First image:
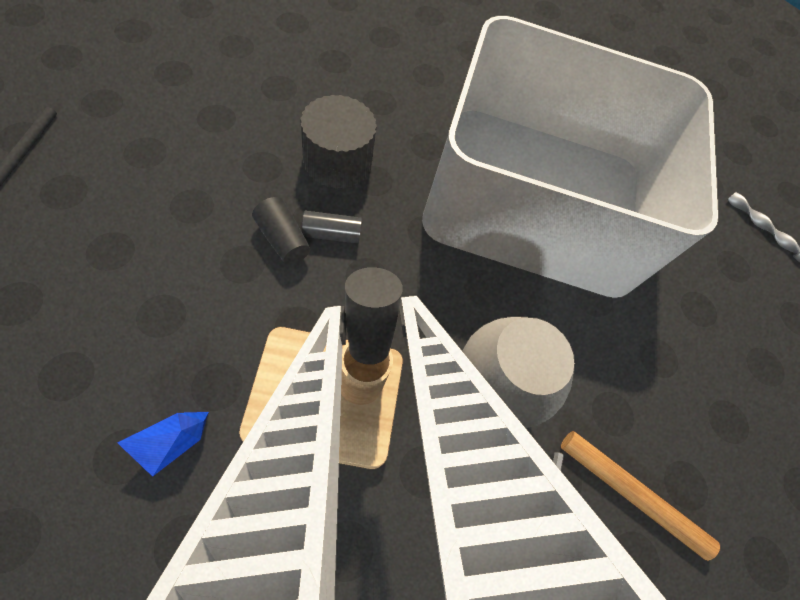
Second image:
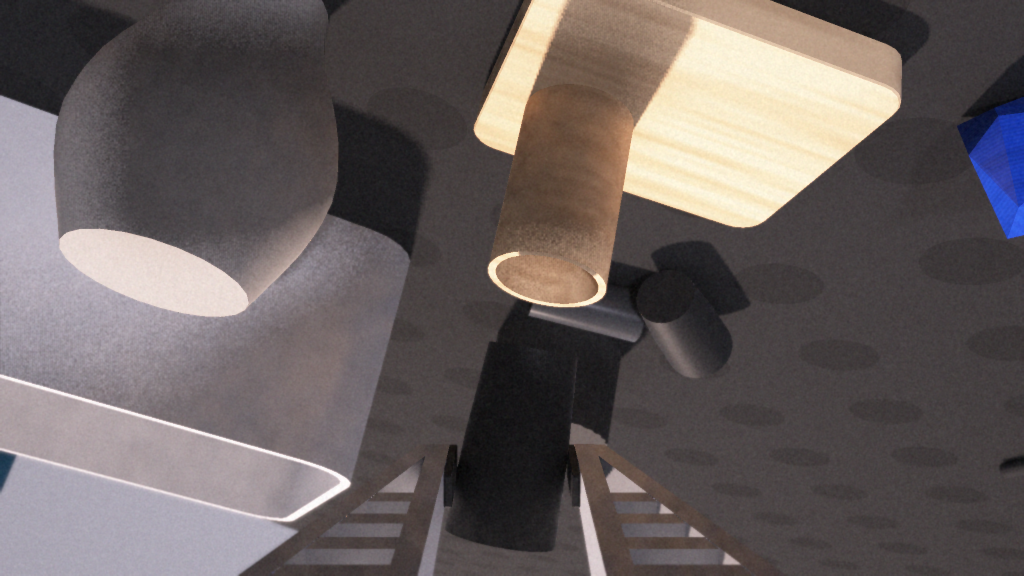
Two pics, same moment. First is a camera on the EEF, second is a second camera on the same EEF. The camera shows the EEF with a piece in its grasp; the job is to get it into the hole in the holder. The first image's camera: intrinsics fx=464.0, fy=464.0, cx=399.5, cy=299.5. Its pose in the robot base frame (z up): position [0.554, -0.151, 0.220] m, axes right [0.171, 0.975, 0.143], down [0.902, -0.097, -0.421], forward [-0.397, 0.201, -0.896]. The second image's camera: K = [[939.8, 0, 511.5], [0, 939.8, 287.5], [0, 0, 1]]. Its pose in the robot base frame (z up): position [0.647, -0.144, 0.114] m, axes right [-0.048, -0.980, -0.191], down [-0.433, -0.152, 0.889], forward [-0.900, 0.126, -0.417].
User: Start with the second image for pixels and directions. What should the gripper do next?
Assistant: Tilt the piece's rear end 20° to the near side, pivoting on its tip. Then slide it straight in.
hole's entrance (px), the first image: (366, 359)
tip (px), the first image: (369, 348)
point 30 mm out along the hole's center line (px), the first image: (373, 332)
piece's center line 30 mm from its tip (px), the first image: (373, 290)
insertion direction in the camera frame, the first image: [-0.14, 0.42, 0.90]
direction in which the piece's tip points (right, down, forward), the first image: [-0.09, 0.70, 0.71]
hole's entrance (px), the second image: (546, 280)
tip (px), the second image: (533, 349)
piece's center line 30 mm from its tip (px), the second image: (501, 528)
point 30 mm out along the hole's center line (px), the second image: (513, 445)
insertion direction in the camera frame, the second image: [0.19, -0.89, 0.42]
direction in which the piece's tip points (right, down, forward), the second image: [0.18, -0.98, 0.09]
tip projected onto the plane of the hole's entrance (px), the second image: (546, 281)
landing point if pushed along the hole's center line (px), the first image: (366, 358)
